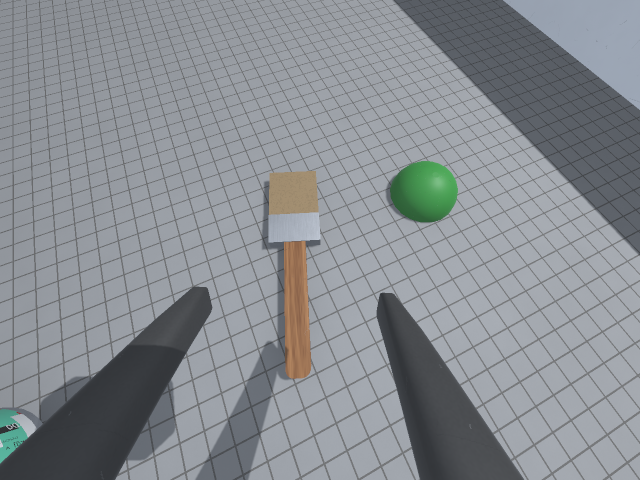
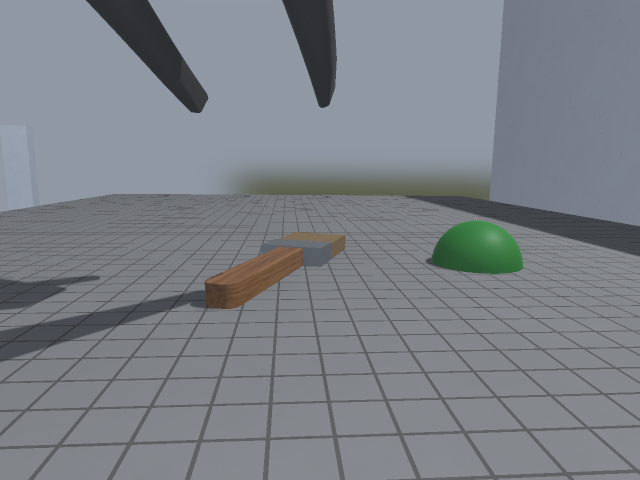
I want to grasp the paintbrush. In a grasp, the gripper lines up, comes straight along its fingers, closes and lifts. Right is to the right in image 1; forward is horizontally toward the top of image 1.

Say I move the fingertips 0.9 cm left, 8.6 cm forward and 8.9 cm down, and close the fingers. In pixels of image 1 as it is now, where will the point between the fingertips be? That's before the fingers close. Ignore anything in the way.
(296, 214)

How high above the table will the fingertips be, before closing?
1.2 cm

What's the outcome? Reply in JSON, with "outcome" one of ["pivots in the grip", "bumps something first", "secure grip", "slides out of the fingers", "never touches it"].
{"outcome": "secure grip"}
